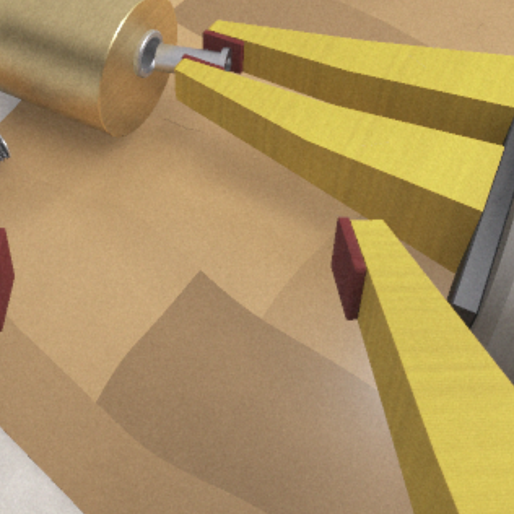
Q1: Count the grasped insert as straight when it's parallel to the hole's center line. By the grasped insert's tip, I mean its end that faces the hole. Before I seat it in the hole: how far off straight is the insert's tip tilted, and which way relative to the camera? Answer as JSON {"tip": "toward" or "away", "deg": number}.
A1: {"tip": "toward", "deg": 8.9}

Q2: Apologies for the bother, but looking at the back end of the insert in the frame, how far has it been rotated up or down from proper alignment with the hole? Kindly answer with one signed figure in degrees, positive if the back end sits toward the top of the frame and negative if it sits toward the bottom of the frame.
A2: +10.1°

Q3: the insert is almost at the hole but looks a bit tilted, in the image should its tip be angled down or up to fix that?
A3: its tip should be angled up.

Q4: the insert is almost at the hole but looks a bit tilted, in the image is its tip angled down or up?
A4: its tip is angled down.

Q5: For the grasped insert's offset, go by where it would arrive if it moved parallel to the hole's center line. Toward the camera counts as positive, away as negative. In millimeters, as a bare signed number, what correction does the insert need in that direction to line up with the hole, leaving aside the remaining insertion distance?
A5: 3.5

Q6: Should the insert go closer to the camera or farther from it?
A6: Closer

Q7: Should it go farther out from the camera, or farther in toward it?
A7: Farther in toward the camera, 3.5 mm.
